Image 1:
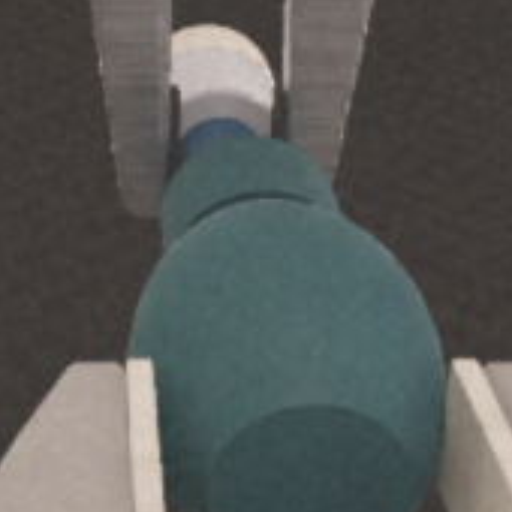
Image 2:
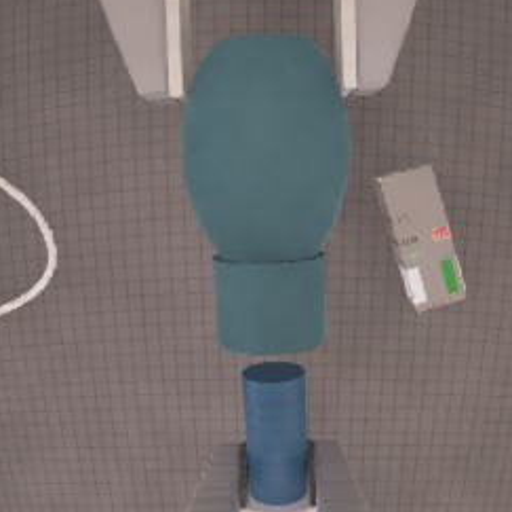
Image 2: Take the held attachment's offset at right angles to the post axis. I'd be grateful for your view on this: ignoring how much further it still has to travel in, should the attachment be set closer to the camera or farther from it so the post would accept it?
farther

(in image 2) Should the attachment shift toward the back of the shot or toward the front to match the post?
Toward the back
